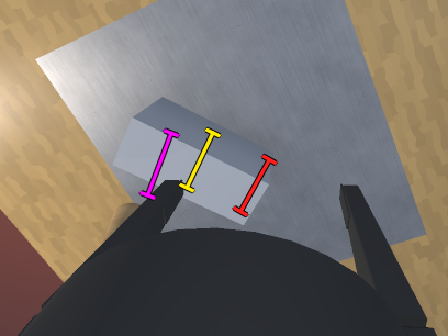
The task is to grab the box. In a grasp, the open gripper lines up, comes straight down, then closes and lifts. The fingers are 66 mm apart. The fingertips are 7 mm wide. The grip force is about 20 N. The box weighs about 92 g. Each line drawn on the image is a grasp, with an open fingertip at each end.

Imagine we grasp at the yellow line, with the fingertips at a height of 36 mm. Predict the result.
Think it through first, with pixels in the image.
Open fingertips: (186, 187) and (212, 132)
Way in: clear.
The fingers overlap it by 21 mm from their tips.
Width at the pads: 50 mm
Once gripped, the pads press on it head-on.
Weight: about 92 g
Center of mass: (201, 158), 1 mm horizontally from the middle of where it's gripped
The pads can hold that.
Answer: It's held firmly, and lifts cleanly.
